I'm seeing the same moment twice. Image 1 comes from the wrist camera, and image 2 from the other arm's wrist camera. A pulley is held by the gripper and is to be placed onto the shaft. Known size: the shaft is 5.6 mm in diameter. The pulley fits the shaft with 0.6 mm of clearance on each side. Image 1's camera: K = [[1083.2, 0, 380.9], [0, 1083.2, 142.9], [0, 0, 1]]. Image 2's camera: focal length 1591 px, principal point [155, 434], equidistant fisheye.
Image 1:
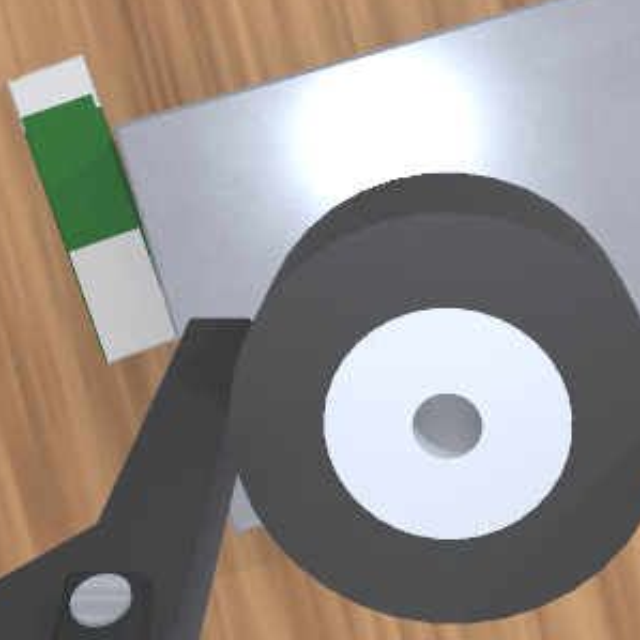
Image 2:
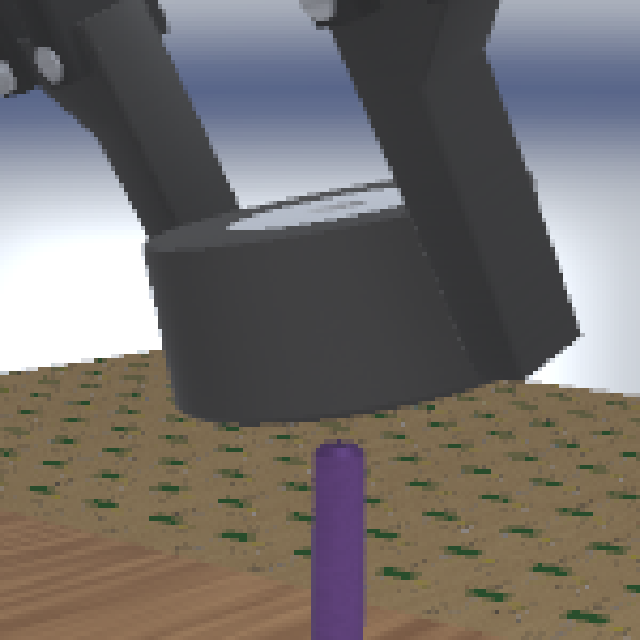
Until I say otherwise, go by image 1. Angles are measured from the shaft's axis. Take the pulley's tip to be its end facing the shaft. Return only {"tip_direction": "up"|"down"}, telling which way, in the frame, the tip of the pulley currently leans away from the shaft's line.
{"tip_direction": "up"}

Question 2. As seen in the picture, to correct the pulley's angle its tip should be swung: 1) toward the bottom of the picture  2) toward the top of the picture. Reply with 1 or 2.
1

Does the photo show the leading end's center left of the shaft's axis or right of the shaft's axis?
Left

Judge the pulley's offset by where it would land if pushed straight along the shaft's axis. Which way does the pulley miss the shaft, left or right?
left

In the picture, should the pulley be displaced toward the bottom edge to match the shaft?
Yes

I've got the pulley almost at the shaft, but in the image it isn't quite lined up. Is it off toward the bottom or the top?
top

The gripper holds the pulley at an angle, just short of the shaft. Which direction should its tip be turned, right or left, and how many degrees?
Left, 4 degrees

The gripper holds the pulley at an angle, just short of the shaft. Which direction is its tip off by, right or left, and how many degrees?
Right, 4 degrees
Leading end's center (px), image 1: [446, 354]
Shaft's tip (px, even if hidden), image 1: [484, 404]
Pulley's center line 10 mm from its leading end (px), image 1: [446, 390]
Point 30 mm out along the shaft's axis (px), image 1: [518, 487]
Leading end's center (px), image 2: [367, 371]
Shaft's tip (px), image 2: [339, 443]
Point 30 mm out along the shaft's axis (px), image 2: [338, 157]
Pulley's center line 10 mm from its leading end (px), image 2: [351, 282]
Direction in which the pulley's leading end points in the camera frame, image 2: [0.20, 0.96, 0.21]
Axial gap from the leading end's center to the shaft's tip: 6 mm
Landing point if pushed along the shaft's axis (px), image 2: [367, 428]
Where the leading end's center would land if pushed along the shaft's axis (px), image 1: [442, 343]
